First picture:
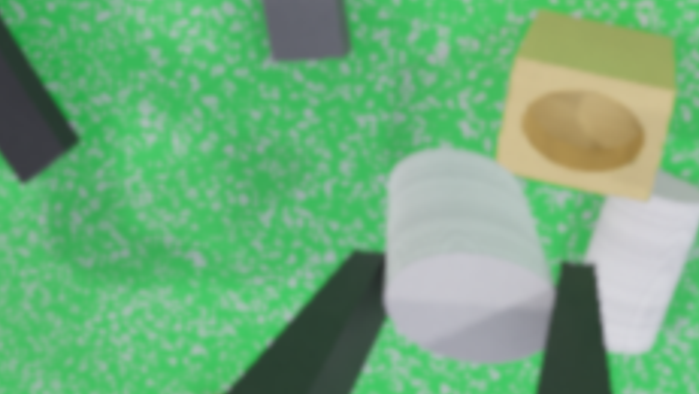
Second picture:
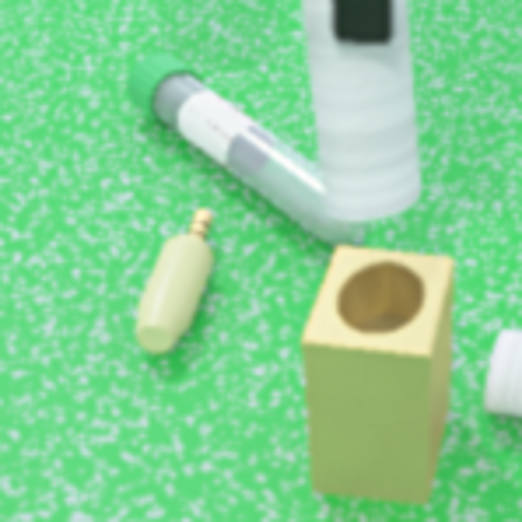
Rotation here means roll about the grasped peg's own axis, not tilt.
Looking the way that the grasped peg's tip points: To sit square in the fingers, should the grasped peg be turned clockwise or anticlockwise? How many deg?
15 degrees anticlockwise

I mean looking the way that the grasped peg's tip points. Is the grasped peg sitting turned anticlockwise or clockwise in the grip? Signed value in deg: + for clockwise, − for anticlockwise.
15
